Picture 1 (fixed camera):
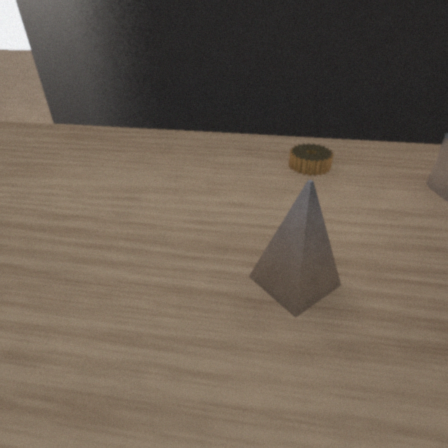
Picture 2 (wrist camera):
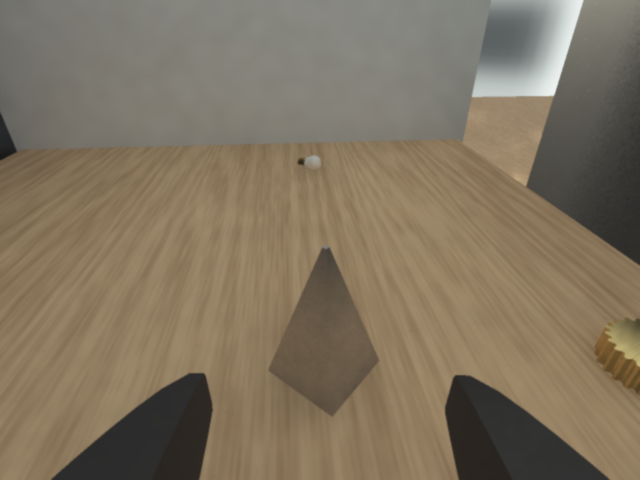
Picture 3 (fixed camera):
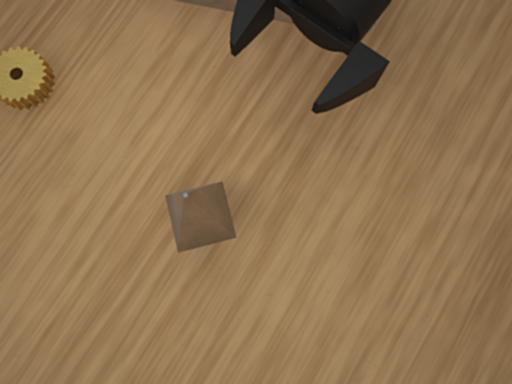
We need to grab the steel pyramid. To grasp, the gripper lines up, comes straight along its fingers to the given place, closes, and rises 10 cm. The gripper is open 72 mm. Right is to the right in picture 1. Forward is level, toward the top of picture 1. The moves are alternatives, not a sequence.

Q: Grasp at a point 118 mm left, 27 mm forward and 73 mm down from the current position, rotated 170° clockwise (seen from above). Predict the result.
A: It slips out as the fingers close.

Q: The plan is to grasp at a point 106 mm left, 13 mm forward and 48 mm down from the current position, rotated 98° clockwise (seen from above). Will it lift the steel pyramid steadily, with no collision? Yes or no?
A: No
